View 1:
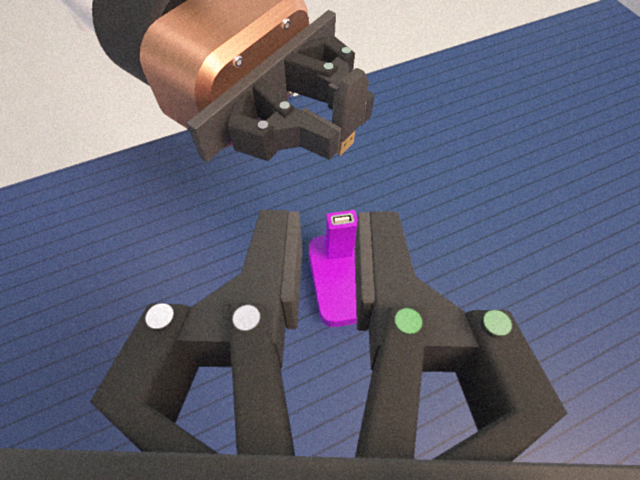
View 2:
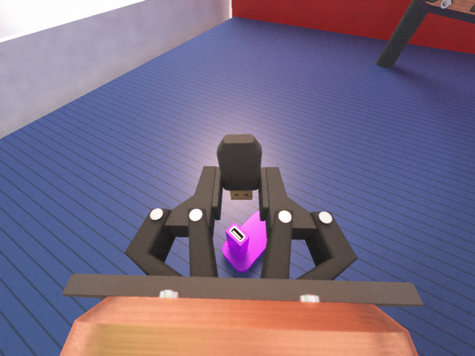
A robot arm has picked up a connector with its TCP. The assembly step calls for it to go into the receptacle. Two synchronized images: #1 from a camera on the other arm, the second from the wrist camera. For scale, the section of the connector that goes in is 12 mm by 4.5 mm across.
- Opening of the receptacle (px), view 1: (342, 219)
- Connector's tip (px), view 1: (343, 147)
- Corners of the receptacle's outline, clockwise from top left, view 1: (332, 217), (350, 214), (352, 220), (334, 223)
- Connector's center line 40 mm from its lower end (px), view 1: (352, 81)
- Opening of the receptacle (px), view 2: (237, 233)
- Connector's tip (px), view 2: (241, 196)
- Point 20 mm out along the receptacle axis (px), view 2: (237, 225)
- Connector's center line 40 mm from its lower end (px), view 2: (238, 144)
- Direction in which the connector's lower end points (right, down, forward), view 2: [0.05, 0.59, 0.80]
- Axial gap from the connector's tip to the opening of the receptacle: 72 mm
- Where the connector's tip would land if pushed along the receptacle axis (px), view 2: (240, 236)
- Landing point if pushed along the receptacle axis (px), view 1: (336, 220)
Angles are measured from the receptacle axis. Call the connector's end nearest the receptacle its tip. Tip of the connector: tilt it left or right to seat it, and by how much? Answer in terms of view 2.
Left by 2°
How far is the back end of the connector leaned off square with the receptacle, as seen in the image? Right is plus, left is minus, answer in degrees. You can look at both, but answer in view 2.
-2°
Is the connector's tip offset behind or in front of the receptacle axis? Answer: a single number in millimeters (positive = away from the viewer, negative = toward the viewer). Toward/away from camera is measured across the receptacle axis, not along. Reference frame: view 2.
-3
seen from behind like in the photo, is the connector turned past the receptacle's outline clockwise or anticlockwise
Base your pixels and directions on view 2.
anticlockwise
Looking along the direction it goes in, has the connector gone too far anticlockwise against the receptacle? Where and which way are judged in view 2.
Yes
